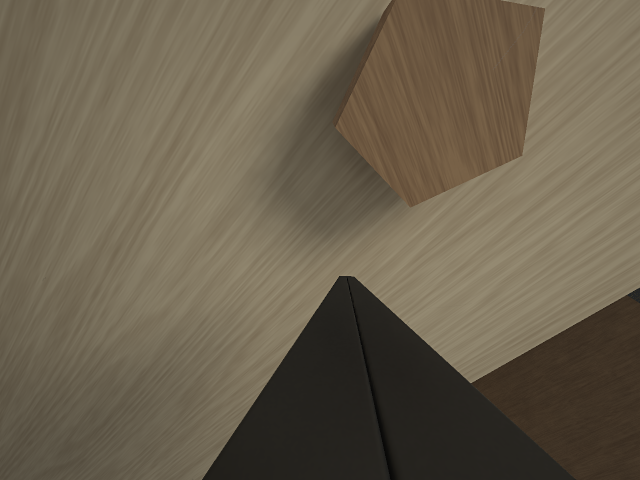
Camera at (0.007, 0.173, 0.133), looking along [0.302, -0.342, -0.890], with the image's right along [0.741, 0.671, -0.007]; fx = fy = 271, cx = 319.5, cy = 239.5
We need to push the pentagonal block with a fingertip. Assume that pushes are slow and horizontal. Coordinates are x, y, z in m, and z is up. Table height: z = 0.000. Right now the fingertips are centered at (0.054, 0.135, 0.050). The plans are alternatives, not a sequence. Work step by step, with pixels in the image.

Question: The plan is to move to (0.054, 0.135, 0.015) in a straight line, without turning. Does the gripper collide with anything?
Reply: Path of the gripper's tip: (345, 282) to (340, 238)
Height above the table: 0.050 m to 0.015 m
Nothing is in the way.
Answer: No

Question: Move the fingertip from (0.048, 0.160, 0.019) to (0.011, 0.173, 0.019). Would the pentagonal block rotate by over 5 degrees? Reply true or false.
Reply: Center of mass: (426, 106)
Path: (370, 196) to (329, 110)
Looking along the push, its line passes 0.034 m left of the center of mass.
Pushing on the left turns it clockwise.
Answer: true
